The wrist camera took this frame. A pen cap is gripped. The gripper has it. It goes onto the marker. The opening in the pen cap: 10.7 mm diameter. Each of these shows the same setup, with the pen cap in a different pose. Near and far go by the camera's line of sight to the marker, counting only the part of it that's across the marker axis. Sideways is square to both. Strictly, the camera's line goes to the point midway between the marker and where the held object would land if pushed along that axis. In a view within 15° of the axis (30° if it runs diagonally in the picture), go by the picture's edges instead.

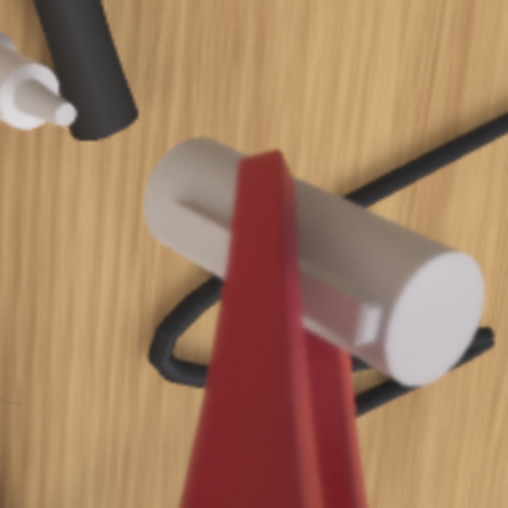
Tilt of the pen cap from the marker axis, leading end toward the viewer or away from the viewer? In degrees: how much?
0.4° toward
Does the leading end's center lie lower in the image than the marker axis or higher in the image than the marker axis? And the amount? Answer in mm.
1.4 mm lower
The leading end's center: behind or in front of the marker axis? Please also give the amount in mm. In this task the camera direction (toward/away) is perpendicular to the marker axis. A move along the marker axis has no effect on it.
0.7 mm in front
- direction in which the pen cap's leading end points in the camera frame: [-0.66, -0.29, 0.70]

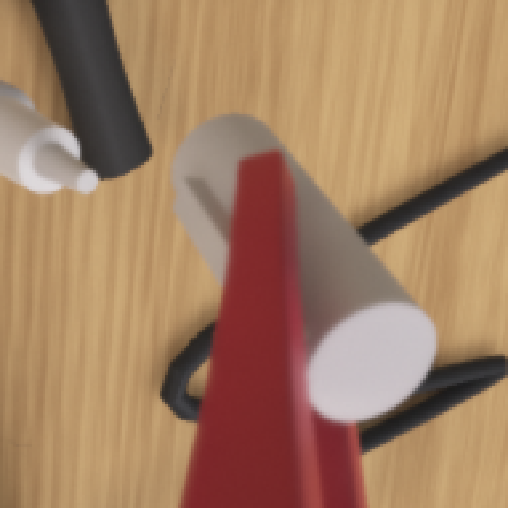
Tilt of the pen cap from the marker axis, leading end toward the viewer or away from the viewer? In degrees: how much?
8.7° away
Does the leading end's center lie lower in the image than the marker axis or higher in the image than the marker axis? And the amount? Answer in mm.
9.6 mm higher
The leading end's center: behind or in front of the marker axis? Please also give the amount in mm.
0.8 mm behind
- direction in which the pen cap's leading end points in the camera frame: [-0.40, -0.47, 0.79]

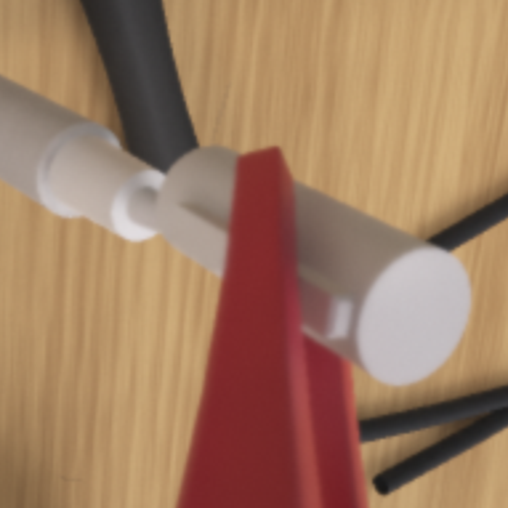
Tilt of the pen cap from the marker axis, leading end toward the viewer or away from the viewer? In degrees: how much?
7.6° away
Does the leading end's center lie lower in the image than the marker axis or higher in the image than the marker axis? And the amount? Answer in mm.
4.1 mm higher
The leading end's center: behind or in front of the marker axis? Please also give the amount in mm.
2.2 mm in front
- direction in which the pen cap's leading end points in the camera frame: [-0.56, -0.25, 0.79]

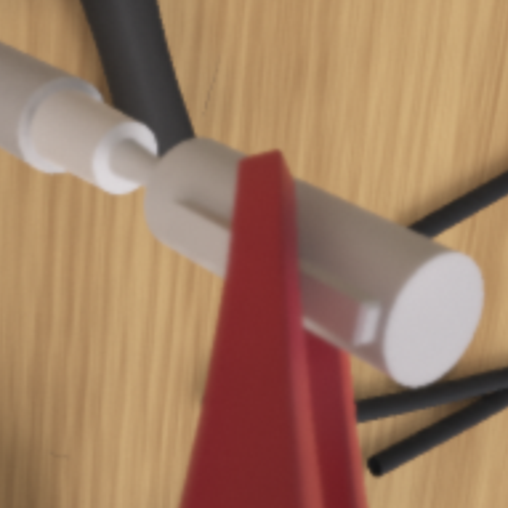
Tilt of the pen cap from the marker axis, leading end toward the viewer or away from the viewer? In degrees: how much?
0.0°
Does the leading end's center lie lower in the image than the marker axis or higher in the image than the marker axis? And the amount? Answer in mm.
0.0 mm
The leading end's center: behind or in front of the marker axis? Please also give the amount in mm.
0.0 mm
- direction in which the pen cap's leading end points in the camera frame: [-0.65, -0.29, 0.70]

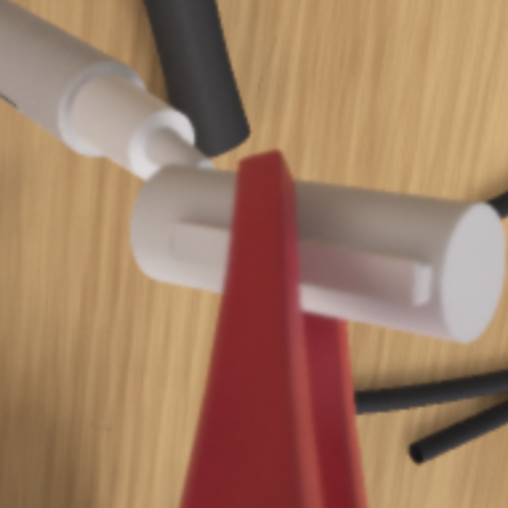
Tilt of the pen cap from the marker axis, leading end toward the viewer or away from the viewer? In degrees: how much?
7.9° toward
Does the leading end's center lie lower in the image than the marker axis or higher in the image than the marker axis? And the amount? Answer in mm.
6.9 mm lower
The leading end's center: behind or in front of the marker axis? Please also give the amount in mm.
3.1 mm in front
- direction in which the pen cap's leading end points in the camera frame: [-0.82, -0.10, 0.57]

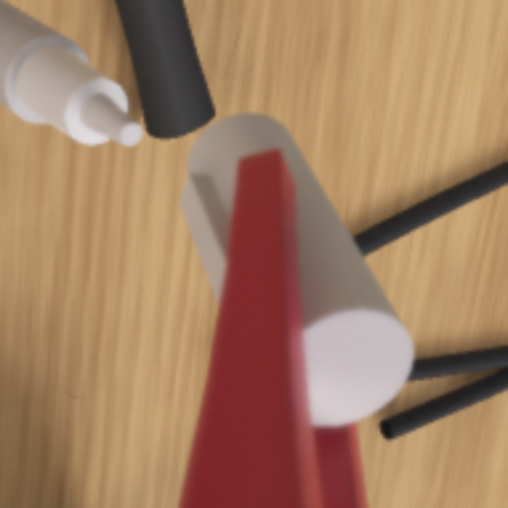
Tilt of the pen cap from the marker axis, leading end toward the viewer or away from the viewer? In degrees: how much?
10.8° away
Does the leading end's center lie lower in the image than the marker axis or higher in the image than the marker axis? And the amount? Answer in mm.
4.3 mm higher
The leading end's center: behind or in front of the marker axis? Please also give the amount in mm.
1.7 mm behind
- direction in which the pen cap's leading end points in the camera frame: [-0.28, -0.49, 0.83]

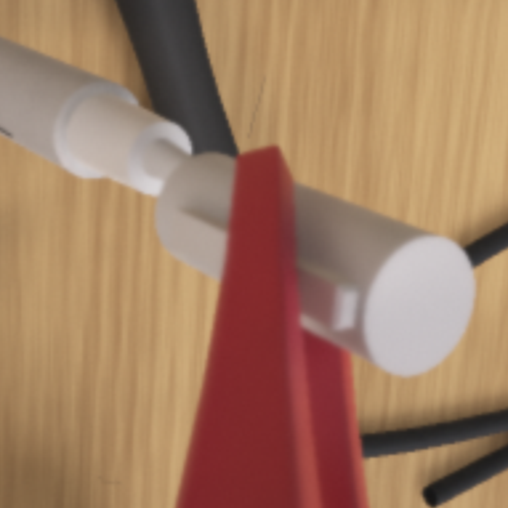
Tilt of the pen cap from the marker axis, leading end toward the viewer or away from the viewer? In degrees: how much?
4.5° away
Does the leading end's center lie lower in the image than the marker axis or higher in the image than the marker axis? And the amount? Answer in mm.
3.0 mm lower
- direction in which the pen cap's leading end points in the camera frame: [-0.58, -0.20, 0.79]

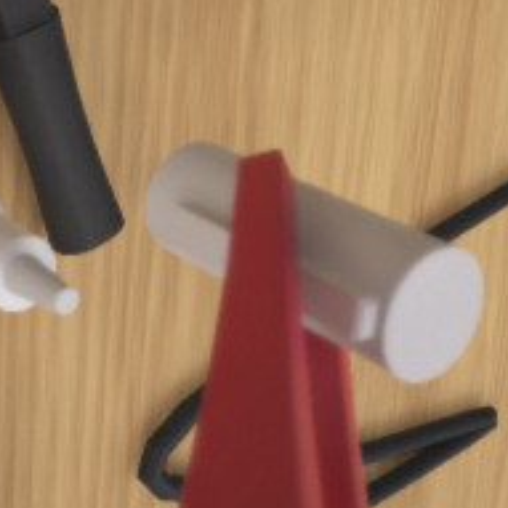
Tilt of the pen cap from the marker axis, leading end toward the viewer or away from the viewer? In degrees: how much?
2.5° away
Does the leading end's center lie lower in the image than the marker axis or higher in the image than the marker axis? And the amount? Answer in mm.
16.7 mm higher
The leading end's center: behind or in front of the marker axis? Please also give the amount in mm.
6.0 mm behind
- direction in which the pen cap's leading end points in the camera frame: [-0.65, -0.26, 0.72]
